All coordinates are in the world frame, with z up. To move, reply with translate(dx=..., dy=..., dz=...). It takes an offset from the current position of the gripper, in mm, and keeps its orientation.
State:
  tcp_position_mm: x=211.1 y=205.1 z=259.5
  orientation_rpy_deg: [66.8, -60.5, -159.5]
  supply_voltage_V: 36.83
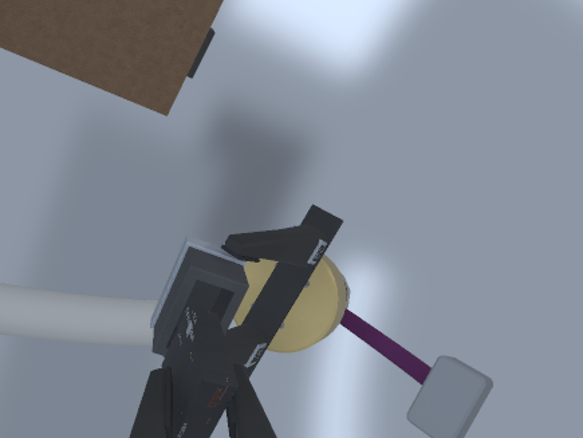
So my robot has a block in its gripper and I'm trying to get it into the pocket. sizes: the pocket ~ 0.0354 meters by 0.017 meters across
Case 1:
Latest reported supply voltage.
36.83 V

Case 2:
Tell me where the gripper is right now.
x=211.1 y=205.1 z=259.5

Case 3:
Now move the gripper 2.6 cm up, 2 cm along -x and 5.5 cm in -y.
translate(dx=-20.0, dy=-55.0, dz=26.0)
